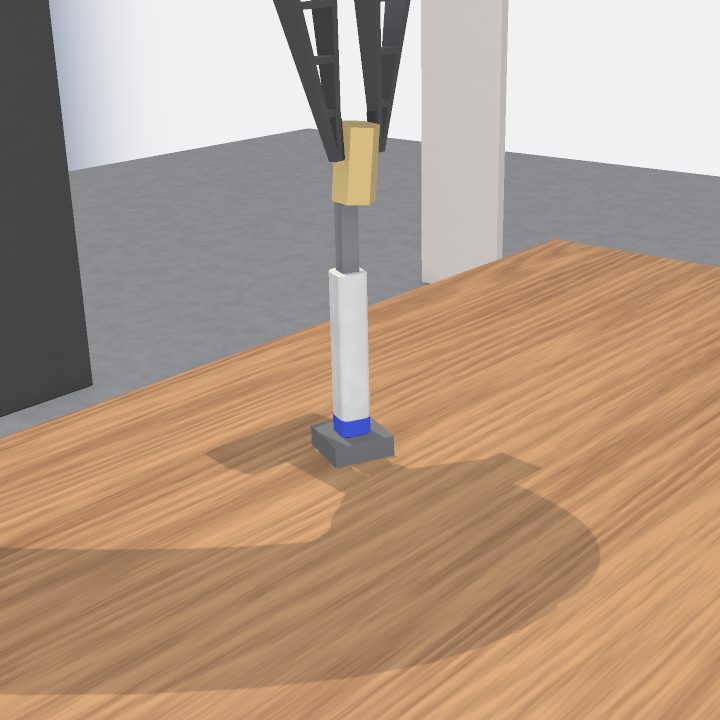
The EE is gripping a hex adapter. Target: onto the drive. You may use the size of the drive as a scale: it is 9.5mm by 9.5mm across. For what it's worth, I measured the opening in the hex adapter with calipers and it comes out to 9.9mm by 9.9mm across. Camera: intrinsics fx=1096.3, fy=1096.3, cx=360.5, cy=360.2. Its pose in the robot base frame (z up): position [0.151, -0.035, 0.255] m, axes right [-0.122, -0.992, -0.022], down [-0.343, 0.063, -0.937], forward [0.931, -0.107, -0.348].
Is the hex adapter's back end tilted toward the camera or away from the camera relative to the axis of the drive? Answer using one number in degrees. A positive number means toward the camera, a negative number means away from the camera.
1

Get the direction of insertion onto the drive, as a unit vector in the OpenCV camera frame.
[0.02, 0.94, 0.35]

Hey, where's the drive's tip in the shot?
[345, 202]

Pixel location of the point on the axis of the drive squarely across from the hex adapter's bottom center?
[345, 199]

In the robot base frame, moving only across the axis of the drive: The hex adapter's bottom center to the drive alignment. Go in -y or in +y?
+y

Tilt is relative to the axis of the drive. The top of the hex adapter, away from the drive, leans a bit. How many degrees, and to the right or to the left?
4° to the right

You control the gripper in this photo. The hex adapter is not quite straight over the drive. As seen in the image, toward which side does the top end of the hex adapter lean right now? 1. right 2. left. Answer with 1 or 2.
1

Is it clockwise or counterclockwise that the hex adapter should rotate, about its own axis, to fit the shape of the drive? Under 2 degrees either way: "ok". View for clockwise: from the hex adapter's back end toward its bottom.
clockwise

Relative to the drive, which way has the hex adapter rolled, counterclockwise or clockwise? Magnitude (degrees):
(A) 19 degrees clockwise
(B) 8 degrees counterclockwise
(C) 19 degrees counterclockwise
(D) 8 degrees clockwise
C

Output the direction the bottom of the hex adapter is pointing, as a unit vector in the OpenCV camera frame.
[-0.05, 0.93, 0.37]

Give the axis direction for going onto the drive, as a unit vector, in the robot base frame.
[0.00, 0.00, -1.00]

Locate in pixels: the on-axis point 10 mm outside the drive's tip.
[345, 183]

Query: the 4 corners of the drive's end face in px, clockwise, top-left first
[333, 202], [350, 200], [358, 203], [340, 205]

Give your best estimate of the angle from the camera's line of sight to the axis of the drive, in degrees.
78 degrees

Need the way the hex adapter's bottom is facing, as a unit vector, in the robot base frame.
[0.03, 0.07, -1.00]

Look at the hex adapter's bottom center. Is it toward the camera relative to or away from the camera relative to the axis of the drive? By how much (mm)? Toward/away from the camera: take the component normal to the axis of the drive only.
Unclear from this view: somewhere between 7.0 mm toward and 3.0 mm away. I'd look again from closer, or from another side.

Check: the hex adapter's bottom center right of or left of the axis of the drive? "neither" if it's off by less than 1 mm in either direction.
right

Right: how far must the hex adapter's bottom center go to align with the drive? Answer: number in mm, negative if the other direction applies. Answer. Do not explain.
-4.0

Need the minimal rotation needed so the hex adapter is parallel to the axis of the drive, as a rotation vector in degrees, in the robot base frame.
[-4, 2, 0]

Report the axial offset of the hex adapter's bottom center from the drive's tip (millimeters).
1.5 mm

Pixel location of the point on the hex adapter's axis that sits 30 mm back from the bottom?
[356, 141]

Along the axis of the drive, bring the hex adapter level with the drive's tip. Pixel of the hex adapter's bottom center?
[353, 203]

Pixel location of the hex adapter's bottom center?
[353, 201]

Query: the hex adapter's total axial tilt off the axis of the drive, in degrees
4 degrees

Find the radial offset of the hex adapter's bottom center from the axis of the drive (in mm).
5.0 mm
